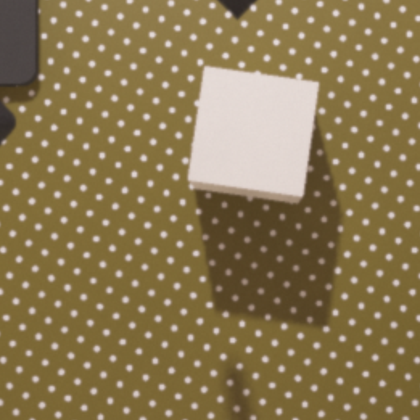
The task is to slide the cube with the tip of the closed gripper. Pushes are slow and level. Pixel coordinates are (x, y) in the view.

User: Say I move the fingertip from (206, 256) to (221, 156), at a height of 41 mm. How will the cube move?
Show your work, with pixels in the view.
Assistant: In the view, it goes mostly up.
The center of mass is at (253, 138).
The push's line passes left of the center of mass.
Pushing up, left of the center of mass, turns it clockwise.
Answer: It slides, and turns clockwise by about 20° (seen from above).
